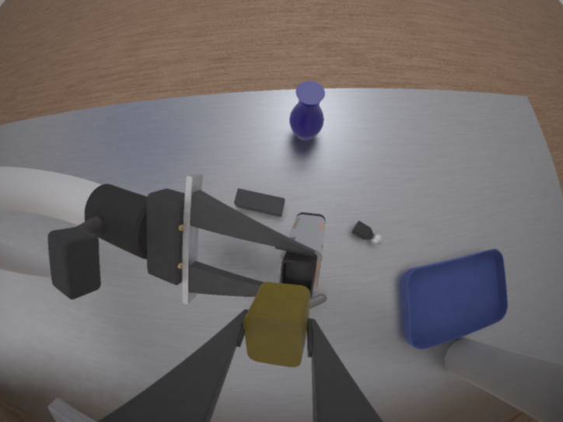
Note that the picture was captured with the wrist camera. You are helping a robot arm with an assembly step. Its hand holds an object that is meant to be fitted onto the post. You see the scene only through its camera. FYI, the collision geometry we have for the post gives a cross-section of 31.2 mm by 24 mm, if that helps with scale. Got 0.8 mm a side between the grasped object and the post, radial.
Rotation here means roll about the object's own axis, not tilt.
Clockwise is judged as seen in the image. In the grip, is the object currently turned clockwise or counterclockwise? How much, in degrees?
Counterclockwise, 7°
